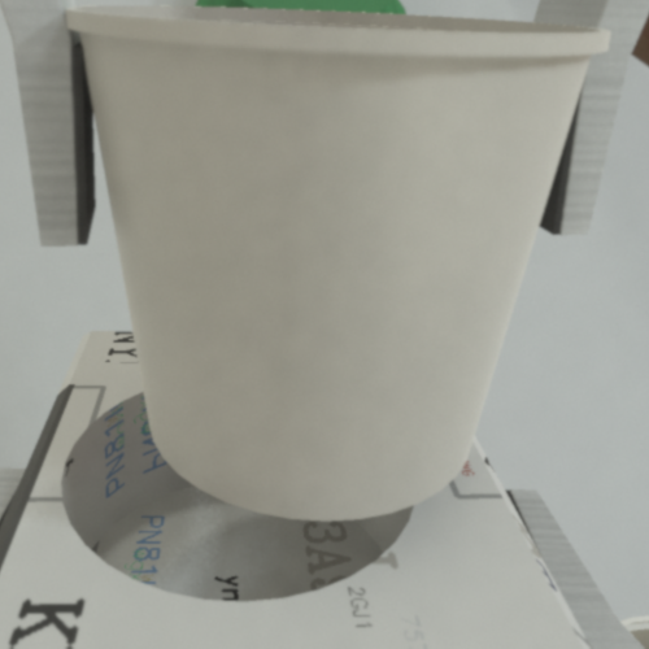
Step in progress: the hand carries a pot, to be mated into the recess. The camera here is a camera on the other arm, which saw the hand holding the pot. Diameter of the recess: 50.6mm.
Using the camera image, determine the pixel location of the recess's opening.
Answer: [241, 461]
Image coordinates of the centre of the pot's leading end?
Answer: [309, 410]
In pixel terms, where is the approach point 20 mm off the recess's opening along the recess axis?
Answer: [245, 336]
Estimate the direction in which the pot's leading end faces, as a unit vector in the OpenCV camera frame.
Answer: [-0.04, 0.96, 0.26]
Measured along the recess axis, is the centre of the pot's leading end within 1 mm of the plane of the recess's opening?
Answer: No
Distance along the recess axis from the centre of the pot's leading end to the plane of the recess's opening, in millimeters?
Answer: 7.2 mm
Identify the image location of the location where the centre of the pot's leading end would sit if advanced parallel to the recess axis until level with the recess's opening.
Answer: [306, 453]
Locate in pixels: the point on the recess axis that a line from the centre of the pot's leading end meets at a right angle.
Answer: [242, 417]
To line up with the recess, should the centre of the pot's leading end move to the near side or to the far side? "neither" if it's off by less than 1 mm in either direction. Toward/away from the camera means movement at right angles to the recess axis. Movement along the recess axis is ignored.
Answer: Near side
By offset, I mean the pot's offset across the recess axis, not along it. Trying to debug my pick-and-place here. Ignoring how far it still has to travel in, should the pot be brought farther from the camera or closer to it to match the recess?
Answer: Closer
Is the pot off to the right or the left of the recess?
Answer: It's off to the right.
